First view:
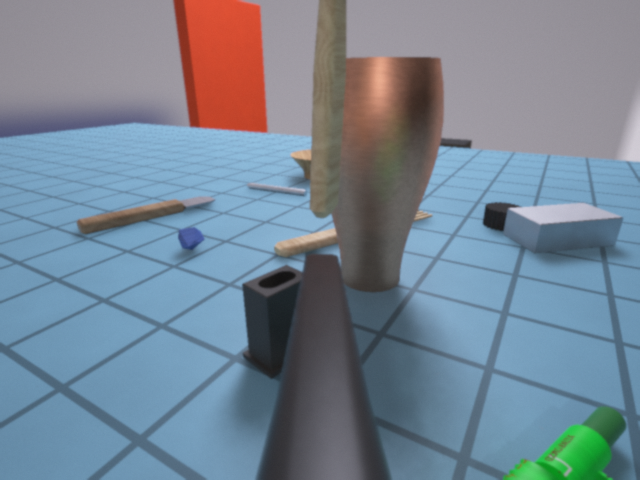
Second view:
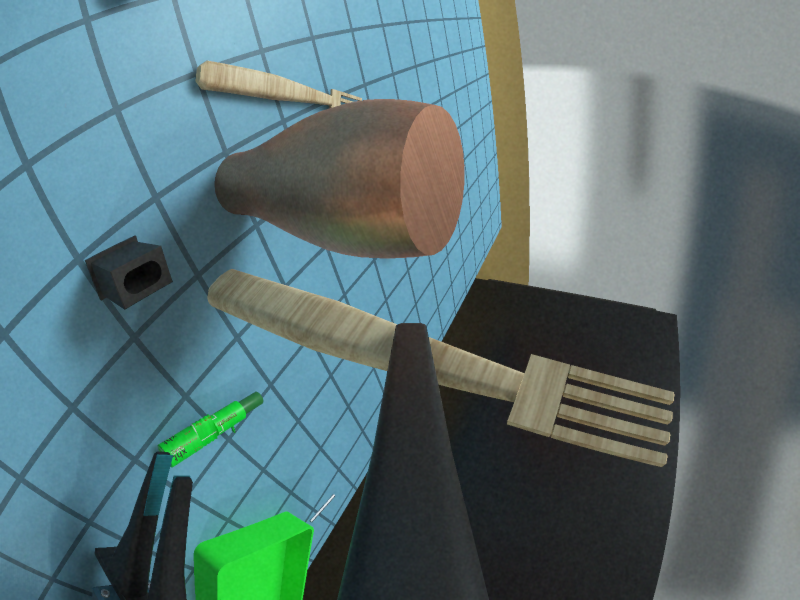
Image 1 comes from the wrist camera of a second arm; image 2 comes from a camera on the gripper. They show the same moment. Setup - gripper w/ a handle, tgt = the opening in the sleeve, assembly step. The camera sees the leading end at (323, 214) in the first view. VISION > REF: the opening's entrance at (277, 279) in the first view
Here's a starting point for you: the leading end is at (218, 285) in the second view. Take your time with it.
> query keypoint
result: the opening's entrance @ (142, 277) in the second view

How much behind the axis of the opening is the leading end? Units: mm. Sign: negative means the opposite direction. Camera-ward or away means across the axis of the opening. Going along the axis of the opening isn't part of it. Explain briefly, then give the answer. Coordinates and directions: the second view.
The second view: leading end at (218, 285), opening at (142, 277)
The first view: leading end at (323, 214), opening at (277, 279)
Let g be the gap along the axis, d the offset away from the second view's camera, and s the offset downward in the second view
s ≈ -5.9 mm
In the second view it looks 29.0 mm out along the axis: 0.39 g + 0.92 d + 0.04 s = 29.0
In the first view it looks 25.9 mm out along the axis: 0.88 g - 0.02 d - 0.47 s = 25.9
Solving: g = 26.7 mm, d = 20.4 mm
Answer: 20.4
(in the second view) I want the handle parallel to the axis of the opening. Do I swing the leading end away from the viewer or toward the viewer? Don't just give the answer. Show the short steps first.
If it were straight, the handle would be seen about 34° from end-on
It's seen about 37° from end-on
Its tail end leans 37 - 34 = 3° away from the viewer, so its leading end points toward the viewer
Answer: Away
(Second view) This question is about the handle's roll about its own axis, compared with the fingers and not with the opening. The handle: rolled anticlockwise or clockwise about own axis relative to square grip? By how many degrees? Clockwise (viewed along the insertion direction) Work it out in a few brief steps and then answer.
Across its leading end, its midline runs from (209, 295) to (226, 276)
Square in the fingers, that would run from (207, 291) to (228, 280)
So it's rolled about 21° anticlockwise
Answer: Anticlockwise, 21 degrees
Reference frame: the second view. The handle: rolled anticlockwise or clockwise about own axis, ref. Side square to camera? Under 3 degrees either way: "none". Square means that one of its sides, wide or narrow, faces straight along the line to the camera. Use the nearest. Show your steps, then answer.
Across its leading end, its midline runs from (209, 295) to (226, 276)
Square to the camera, that would run from (213, 298) to (222, 273)
So it's rolled about 28° clockwise
Answer: Clockwise
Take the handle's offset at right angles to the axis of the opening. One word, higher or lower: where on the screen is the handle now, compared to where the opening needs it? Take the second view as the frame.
higher
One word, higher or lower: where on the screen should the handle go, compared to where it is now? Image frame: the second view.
lower
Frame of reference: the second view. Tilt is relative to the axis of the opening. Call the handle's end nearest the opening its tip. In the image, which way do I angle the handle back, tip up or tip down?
Tip down
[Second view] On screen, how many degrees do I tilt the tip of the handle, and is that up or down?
3°, down
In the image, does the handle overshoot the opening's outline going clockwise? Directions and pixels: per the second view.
No.
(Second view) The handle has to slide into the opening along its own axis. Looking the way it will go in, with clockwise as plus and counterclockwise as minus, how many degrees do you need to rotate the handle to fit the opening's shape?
+19°
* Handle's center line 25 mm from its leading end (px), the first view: (326, 154)
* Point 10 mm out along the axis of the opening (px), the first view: (276, 258)
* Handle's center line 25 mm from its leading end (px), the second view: (258, 301)
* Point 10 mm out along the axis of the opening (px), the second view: (151, 280)
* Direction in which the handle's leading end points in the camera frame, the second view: [-0.88, -0.23, 0.41]
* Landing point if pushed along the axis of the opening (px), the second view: (186, 276)
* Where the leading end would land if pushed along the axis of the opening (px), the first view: (324, 270)
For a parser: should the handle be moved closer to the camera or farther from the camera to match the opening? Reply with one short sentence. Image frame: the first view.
It should be moved closer to the camera.
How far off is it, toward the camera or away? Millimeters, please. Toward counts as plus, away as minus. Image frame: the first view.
-6.5 mm
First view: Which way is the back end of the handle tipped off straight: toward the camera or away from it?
The back end is tipped toward the camera.
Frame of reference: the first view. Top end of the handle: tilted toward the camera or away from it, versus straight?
Toward
